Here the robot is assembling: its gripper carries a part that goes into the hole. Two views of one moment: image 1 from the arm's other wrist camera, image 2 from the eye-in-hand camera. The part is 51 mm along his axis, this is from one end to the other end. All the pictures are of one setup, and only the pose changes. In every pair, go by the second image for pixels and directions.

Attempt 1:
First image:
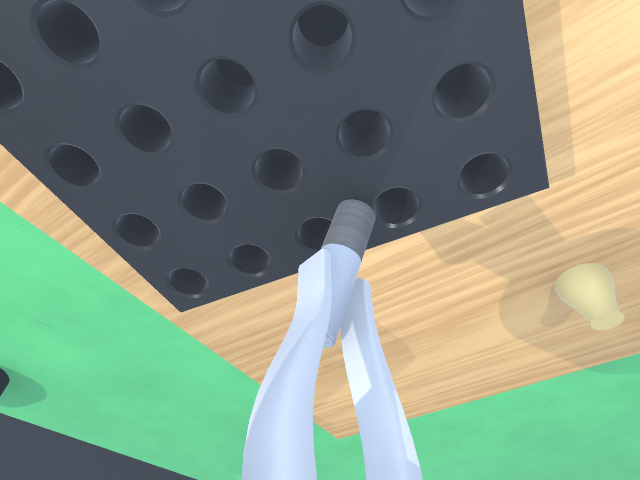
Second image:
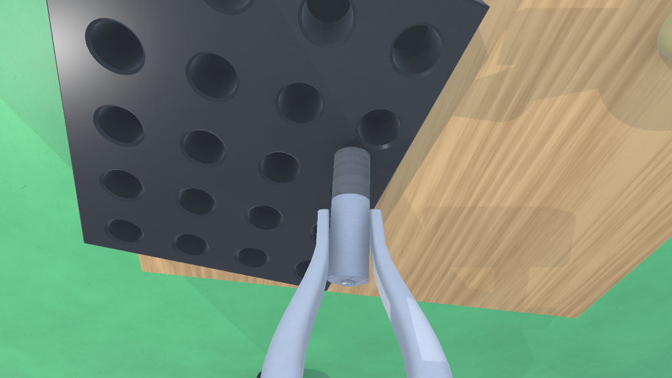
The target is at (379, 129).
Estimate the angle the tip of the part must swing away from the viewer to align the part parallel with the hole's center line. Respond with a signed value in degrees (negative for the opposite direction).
21
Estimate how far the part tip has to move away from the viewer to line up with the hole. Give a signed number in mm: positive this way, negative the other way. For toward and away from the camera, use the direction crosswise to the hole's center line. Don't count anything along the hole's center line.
-9
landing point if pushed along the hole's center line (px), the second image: (352, 152)
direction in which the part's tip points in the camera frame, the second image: [0.05, -0.89, 0.46]
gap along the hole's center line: 3 mm

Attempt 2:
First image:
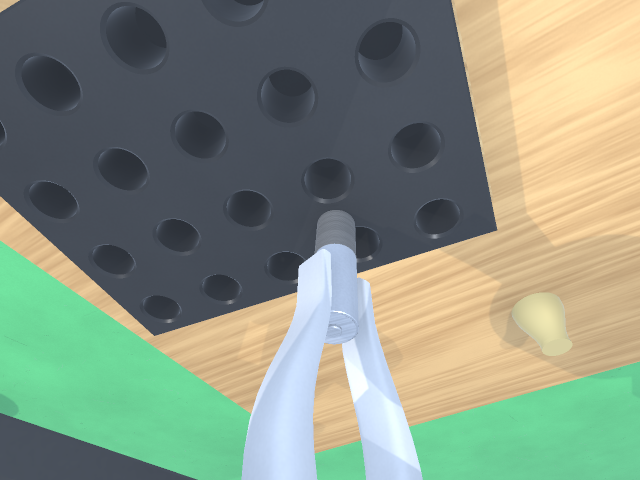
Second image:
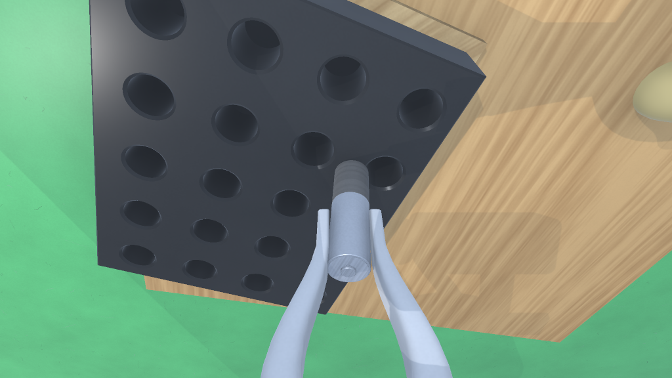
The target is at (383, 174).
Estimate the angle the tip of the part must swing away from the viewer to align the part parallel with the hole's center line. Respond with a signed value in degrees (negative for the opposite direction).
1
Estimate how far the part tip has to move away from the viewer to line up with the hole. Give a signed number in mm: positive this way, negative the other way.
3
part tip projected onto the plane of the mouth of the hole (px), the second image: (351, 172)
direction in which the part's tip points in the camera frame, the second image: [0.05, -0.64, 0.76]
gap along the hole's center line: 1 mm

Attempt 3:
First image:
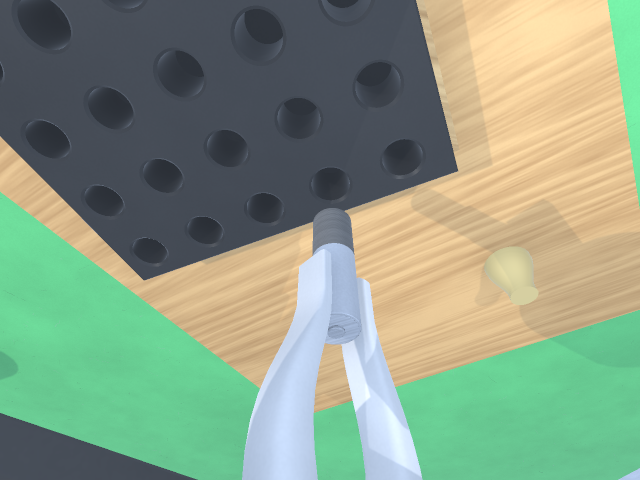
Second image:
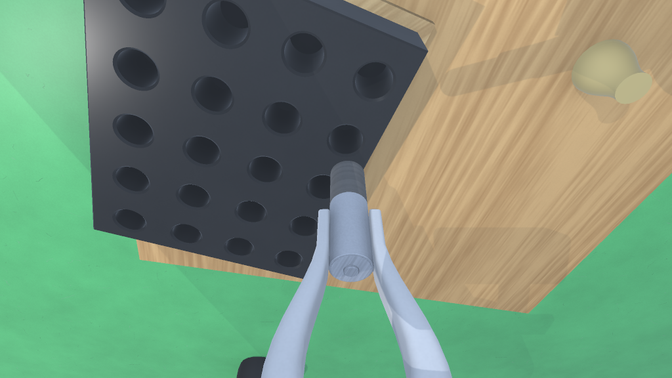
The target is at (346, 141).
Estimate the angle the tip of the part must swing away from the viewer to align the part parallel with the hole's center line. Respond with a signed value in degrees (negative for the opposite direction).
0
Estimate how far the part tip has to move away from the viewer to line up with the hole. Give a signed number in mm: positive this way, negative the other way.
0
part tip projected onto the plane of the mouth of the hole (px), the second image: (346, 141)
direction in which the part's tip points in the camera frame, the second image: [0.00, -0.63, 0.77]
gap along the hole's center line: 26 mm
